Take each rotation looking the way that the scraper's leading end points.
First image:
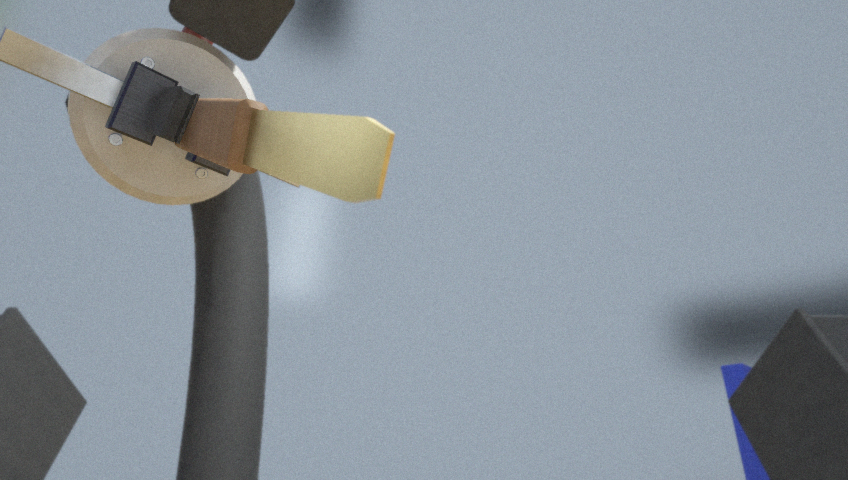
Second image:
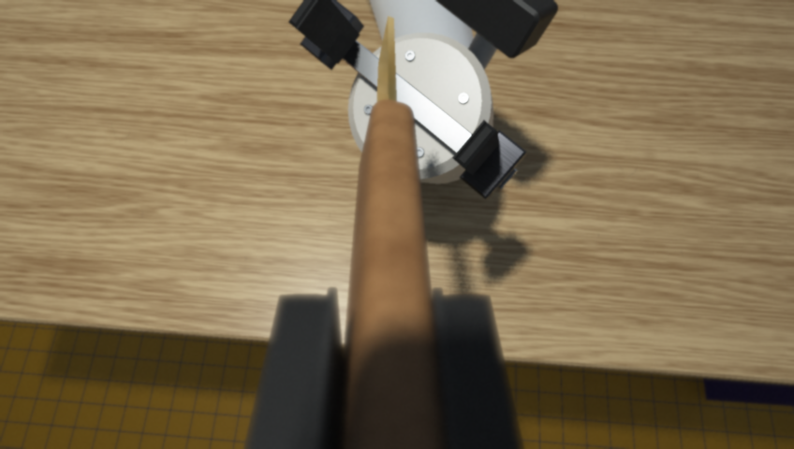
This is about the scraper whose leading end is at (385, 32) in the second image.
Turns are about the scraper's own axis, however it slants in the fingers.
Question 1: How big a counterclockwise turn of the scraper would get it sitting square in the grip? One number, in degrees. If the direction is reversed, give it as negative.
12
